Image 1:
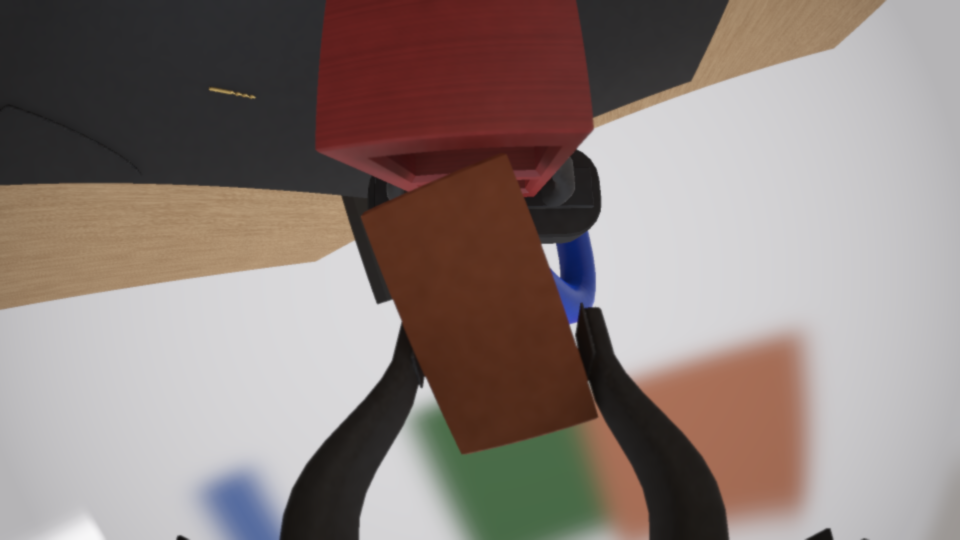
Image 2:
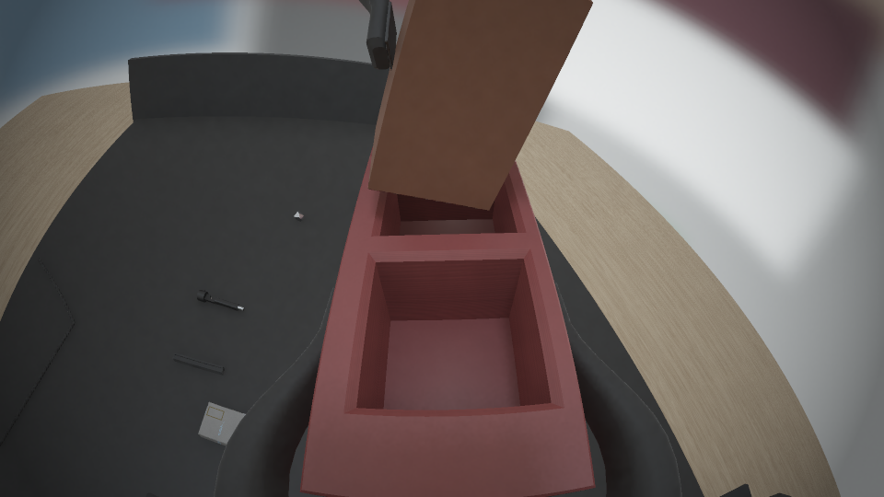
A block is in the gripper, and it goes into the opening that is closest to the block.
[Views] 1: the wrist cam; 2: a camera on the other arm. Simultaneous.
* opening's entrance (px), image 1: (470, 167)
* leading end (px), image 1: (446, 188)
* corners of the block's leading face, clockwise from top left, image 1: (364, 212), (501, 152), (509, 173), (409, 213)
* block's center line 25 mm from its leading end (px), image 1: (479, 274)
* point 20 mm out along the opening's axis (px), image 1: (473, 237)
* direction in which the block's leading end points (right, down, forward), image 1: [-0.36, -0.93, -0.07]
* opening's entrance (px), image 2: (446, 187)
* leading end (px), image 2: (426, 166)
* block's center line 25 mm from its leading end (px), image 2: (450, 98)
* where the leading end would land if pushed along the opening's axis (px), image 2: (427, 181)
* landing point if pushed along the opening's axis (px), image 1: (445, 166)
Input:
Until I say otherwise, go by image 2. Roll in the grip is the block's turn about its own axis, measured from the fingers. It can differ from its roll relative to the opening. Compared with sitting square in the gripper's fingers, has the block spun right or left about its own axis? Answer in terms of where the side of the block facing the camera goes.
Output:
right
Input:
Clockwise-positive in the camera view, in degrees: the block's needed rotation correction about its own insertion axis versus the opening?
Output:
5°
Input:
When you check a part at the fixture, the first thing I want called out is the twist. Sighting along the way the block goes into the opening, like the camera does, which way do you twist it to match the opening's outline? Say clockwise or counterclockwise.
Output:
clockwise
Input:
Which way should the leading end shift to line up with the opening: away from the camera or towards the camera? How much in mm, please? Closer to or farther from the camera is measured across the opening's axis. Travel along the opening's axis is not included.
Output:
4 mm towards
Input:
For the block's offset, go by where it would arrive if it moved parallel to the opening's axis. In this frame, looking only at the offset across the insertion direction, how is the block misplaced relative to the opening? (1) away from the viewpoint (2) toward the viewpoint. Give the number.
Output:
1
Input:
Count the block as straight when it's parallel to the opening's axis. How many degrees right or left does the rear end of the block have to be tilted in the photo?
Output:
19° left.
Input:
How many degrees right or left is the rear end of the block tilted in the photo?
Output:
19° right.
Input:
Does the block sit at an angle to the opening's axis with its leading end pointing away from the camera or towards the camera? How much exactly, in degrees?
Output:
1° away
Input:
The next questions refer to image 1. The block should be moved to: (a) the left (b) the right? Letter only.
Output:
b
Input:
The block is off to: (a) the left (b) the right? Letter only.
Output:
a
